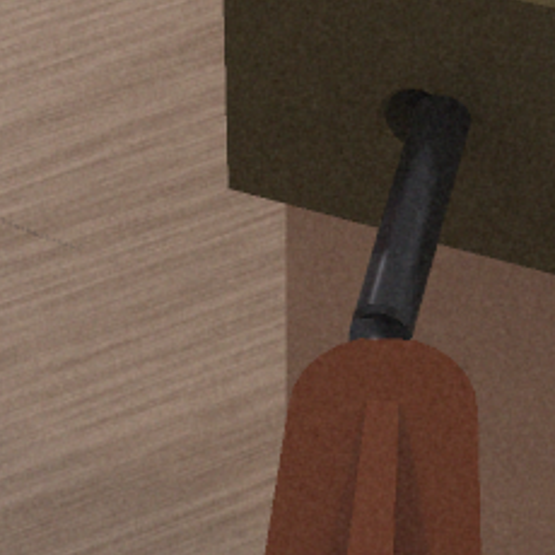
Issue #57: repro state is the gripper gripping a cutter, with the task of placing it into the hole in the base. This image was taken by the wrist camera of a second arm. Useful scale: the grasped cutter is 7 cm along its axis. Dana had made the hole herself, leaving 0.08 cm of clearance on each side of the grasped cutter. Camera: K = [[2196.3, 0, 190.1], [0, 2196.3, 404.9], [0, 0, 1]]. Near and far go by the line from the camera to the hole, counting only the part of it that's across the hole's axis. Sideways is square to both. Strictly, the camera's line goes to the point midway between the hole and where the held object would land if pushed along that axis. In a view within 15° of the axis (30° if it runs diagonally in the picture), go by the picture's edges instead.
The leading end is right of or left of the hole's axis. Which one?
right
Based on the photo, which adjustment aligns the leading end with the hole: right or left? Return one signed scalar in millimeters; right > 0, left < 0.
-1.8
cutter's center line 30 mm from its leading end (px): (384, 318)
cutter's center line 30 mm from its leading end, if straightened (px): (340, 278)
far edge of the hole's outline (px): (402, 146)
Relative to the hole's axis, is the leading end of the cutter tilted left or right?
left
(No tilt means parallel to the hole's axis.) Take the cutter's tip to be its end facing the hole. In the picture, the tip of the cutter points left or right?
left
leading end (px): (443, 112)
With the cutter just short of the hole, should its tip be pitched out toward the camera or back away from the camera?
Back away from the camera
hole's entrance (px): (416, 123)
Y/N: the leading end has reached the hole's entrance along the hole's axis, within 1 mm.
yes
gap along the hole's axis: 0.7 mm
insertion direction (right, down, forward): [0.42, -0.64, 0.64]
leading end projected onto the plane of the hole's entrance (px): (445, 108)
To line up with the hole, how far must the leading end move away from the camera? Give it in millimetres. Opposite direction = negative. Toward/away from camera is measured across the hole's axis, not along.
4.0
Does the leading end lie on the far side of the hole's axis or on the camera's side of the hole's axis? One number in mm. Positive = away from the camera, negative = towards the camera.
-4.0
